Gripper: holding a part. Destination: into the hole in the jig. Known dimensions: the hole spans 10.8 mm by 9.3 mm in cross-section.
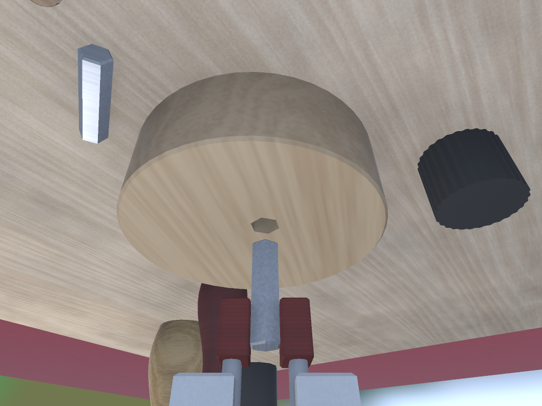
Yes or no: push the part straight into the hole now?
No. Turn the part 14° counterclockwise, as seen from its tail end. Then guide it straight in.
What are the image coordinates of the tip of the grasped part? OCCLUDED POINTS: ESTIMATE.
[265, 245]
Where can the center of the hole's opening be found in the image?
[265, 225]
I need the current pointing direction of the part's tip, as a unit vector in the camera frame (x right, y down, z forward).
[0.00, -0.80, 0.61]
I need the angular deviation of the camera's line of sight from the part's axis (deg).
59
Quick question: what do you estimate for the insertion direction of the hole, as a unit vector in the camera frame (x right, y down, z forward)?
[0.00, -0.80, 0.61]
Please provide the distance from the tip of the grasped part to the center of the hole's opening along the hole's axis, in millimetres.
8
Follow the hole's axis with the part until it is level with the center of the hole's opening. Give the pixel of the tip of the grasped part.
[265, 225]
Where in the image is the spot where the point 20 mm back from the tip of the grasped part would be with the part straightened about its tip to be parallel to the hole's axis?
[265, 301]
